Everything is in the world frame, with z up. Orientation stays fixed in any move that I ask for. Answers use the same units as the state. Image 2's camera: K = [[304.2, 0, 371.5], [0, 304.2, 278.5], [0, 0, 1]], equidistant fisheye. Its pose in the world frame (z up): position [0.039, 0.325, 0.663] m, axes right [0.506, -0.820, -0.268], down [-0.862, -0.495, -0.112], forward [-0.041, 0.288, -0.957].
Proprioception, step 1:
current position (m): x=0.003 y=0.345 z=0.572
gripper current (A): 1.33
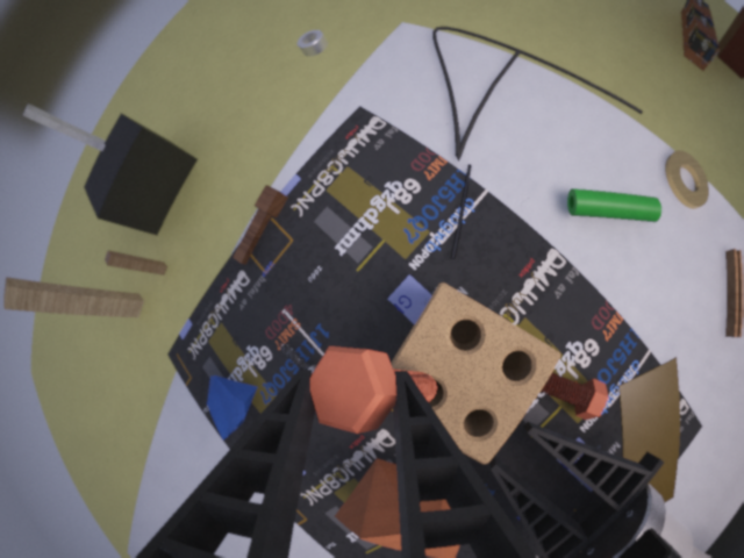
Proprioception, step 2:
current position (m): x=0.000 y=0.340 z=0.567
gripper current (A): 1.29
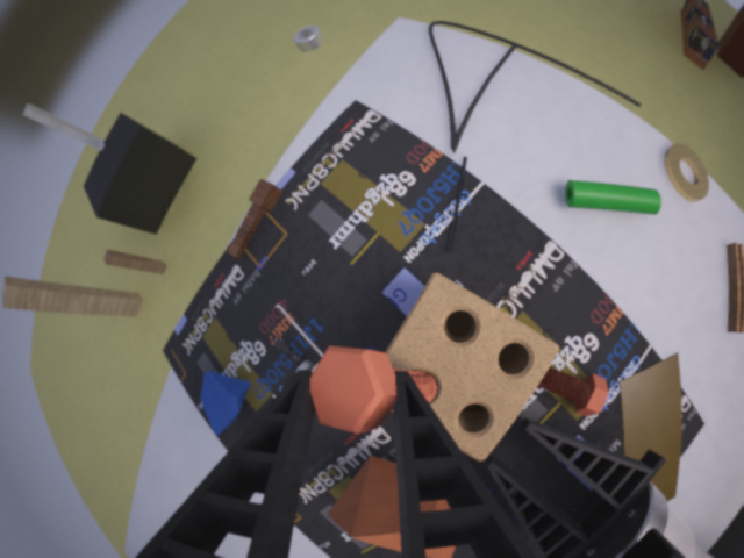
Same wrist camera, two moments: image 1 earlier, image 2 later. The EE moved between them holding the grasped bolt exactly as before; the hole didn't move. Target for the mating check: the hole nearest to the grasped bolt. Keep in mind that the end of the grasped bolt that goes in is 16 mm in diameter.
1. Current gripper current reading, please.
1.29 A
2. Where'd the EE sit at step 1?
x=0.003 y=0.345 z=0.572
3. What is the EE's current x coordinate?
0.000 m
